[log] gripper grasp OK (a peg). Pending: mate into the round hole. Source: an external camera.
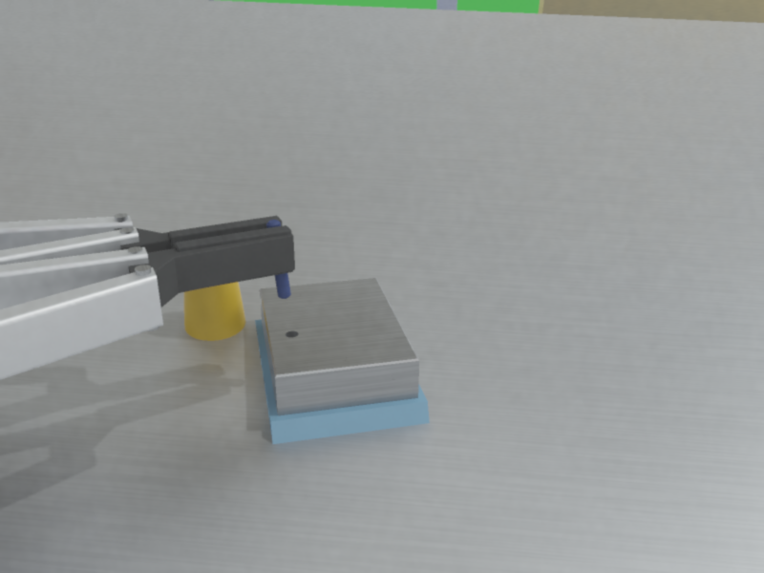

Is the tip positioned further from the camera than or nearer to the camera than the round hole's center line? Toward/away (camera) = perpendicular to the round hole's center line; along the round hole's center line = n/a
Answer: nearer
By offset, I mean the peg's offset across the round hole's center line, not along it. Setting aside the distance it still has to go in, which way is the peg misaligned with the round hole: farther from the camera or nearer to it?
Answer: Nearer
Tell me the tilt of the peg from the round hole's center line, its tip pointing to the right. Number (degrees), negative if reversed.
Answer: 4.9
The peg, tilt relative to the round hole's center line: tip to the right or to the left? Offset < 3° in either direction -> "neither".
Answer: right
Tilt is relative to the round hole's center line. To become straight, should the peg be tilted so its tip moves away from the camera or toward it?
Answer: It should be tilted so its tip moves away from the camera.
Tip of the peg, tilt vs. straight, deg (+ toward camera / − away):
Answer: 2.4°
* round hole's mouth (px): (291, 334)
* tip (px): (284, 297)
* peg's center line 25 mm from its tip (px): (274, 231)
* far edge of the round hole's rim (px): (291, 331)
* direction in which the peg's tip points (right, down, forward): [0.09, 0.91, 0.40]
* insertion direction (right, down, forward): [0.00, 0.90, 0.43]
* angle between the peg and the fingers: 86.0°
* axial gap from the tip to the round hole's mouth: 16.9 mm
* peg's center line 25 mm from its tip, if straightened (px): (280, 231)
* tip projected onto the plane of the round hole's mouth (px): (287, 338)
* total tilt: 5.4°
